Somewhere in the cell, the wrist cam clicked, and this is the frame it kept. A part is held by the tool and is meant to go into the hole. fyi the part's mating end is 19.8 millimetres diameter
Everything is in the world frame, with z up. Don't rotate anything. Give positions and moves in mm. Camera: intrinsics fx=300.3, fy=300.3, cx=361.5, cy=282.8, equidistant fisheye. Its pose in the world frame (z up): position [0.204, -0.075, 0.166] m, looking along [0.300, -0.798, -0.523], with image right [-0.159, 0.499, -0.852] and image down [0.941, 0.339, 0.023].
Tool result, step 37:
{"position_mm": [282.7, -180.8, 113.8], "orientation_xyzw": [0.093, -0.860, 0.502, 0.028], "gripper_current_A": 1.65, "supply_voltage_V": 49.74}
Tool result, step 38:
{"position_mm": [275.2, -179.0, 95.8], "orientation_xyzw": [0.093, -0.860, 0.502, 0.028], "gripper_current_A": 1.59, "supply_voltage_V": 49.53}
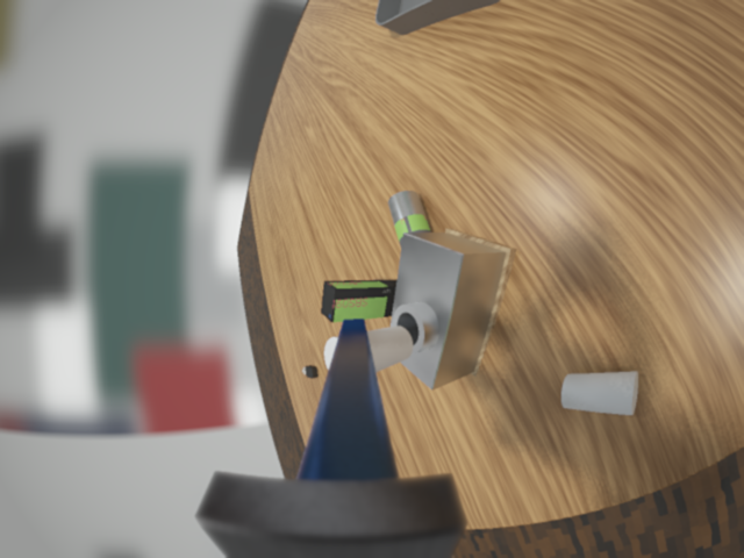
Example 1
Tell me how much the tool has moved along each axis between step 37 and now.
[-7.5, 1.8, -18.0]
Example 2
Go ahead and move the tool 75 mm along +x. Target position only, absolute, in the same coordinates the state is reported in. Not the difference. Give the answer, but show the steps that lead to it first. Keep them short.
Now at [275.2, -179.0, 95.8]
Move by [75.0, 0.0, 0.0]
x: 275.2 + 75.0 = 350.2
y: -179.0 + 0.0 = -179.0
z: 95.8 + 0.0 = 95.8
Answer: [350.2, -179.0, 95.8]
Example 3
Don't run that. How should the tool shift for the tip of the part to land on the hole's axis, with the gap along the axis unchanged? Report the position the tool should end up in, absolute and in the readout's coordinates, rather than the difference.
[277.4, -192.5, 95.6]
